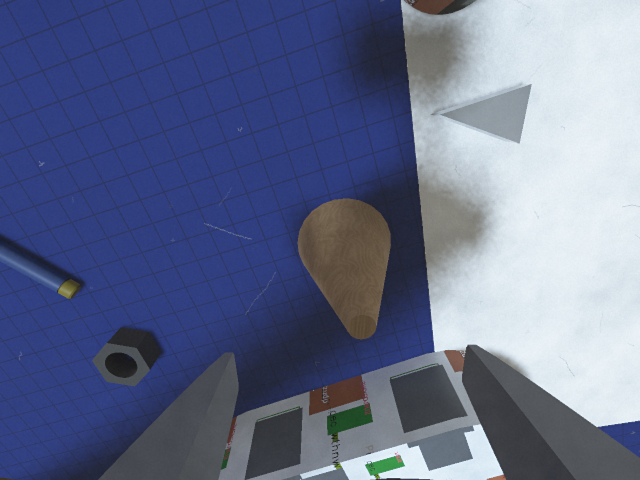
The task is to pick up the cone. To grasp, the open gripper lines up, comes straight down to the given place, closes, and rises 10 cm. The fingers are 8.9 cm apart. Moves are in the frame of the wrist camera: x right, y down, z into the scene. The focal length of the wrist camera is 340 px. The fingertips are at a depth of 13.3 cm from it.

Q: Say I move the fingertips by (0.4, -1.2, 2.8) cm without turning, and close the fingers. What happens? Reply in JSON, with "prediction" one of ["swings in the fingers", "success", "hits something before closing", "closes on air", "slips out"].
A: {"prediction": "success"}
